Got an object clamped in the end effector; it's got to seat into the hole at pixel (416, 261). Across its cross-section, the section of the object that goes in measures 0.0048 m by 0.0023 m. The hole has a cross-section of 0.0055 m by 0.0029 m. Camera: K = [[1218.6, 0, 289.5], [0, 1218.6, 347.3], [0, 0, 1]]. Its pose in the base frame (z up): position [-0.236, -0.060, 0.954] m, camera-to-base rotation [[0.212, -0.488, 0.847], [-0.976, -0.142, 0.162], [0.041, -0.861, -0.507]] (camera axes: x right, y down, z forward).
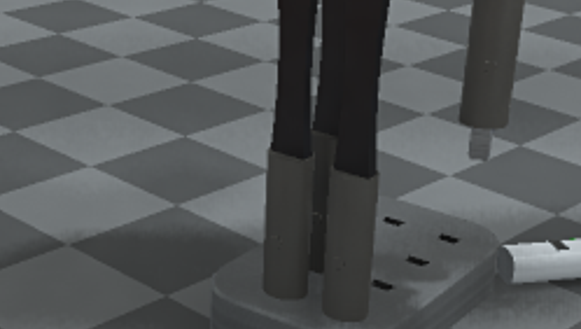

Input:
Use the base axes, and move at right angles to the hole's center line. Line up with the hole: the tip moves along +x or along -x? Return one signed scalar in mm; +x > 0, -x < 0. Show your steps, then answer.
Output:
Move right ≈ -11.3 mm, along [0.06, -1.00, 0.00]
Move to the far side ≈ 4.9 mm, along [1.00, 0.06, 0.00]
x: -11.3 × 0.06 + 4.9 × 1.0 = 4.2 mm
=> +4.2

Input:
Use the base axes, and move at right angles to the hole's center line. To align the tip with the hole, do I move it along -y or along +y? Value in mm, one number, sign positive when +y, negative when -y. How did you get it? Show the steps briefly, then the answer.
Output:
Move right ≈ -11.3 mm, along [0.06, -1.00, 0.00]
Move to the far side ≈ 4.9 mm, along [1.00, 0.06, 0.00]
y: -11.3 × -1.0 + 4.9 × 0.06 = 11.6 mm
=> +11.6

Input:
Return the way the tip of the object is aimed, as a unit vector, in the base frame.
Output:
[0.00, 0.00, -1.00]

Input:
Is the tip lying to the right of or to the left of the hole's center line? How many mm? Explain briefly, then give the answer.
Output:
Tip at [478, 158], hole at [416, 261]
Gap along the axis ≈ 29.0 mm
Pushed straight in, it lands at [463, 275]
Its miss has a component of 48.3 px right
Scale that way ≈ 4.29 px/mm
Offset = 48.3 / 4.29 = 11.3 mm
=> Right, 11.3 mm

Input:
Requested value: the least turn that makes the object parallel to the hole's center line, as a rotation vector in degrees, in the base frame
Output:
[0, 0, 0]

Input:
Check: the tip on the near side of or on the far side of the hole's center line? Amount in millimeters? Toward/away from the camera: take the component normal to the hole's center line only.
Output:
Near side, 4.9 mm

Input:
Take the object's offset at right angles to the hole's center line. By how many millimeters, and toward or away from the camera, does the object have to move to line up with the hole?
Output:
4.9 mm away from the camera.

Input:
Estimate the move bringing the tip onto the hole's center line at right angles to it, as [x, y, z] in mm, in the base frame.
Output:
[4.3, 11.5, 0.0]

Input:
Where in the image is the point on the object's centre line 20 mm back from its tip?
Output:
[489, 69]

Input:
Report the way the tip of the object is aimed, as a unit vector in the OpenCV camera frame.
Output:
[-0.04, 0.86, 0.51]
